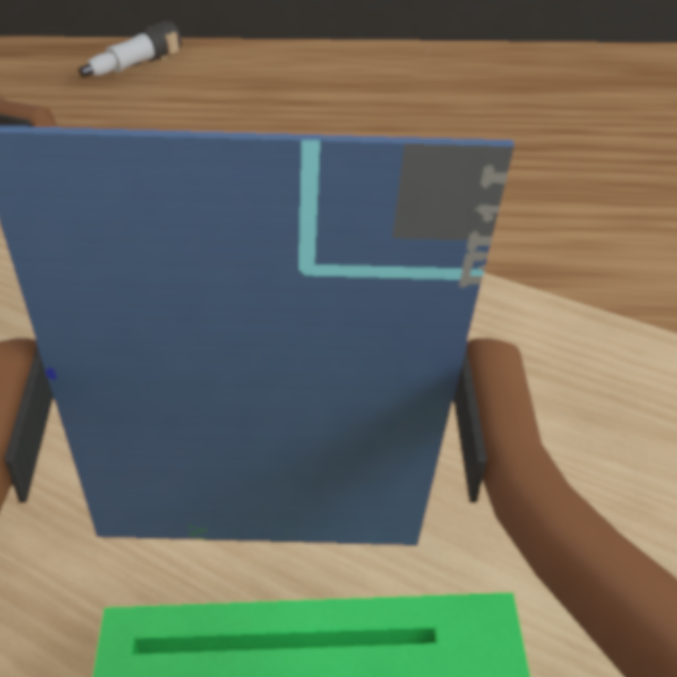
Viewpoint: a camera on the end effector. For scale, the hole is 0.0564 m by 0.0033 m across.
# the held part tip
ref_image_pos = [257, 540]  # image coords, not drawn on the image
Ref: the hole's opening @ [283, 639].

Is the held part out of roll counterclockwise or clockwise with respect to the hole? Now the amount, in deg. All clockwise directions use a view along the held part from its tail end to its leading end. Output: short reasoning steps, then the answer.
Across its leading end, its midline runs from [105, 535] to [409, 544]
Matched to the hole, that would run from [104, 540] to [409, 539]
So it's rolled about 2° clockwise
Final answer: clockwise, 2 deg
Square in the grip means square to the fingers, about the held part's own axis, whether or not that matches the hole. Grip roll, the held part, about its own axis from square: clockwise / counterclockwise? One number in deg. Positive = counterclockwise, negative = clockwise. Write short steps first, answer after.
Across its leading end, its midline runs from [105, 535] to [409, 544]
Square in the fingers, that would run from [105, 538] to [409, 541]
So it's rolled about 1° clockwise
Final answer: -1
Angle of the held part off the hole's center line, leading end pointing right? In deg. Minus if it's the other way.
-3
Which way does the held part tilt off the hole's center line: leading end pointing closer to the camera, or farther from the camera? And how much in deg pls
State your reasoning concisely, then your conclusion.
Leading end at [257, 540]
50 mm back along its center line: [251, 357]
If it were straight, that would be at [226, 313]
The difference has a component of 41.7 px closer to the camera
At about 5.01 px/mm, that's 41.7 / 5.01 = 8.3 mm
Its tail end leans asin(8.3 / 50) = 10° that way, so its leading end points farther from the camera
Final answer: farther, 10 deg
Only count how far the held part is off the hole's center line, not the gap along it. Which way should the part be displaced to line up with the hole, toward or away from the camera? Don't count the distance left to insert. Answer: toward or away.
toward
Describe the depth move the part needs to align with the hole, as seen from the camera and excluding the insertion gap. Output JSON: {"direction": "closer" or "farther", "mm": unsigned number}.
{"direction": "closer", "mm": 2.4}
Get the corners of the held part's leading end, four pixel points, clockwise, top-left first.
[105, 533], [409, 541], [409, 546], [105, 538]
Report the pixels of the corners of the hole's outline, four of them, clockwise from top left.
[133, 637], [434, 626], [436, 642], [131, 653]
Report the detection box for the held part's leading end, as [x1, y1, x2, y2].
[105, 533, 409, 546]
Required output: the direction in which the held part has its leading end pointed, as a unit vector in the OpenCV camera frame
[-0.02, 0.63, 0.78]
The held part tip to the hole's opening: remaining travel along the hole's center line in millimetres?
27.9 mm
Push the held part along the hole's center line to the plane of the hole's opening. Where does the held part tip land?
[269, 630]
